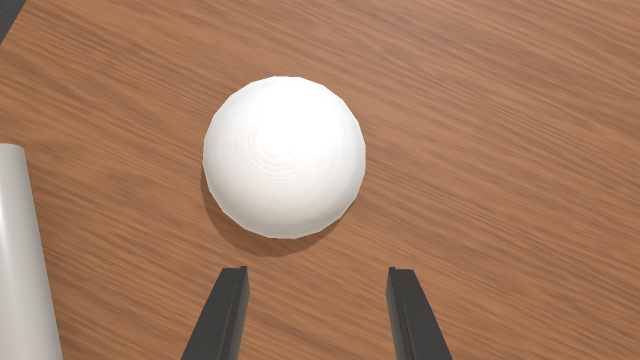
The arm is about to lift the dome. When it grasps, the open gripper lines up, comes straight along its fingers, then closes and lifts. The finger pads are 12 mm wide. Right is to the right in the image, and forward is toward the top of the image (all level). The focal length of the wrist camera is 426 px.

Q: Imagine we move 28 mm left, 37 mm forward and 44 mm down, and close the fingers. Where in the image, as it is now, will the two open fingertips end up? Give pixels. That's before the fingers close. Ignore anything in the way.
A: (201, 179) and (302, 180)

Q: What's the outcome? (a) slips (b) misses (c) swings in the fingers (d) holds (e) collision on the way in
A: e

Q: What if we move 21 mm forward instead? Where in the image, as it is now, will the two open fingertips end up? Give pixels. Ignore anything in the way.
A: (250, 212) and (385, 213)
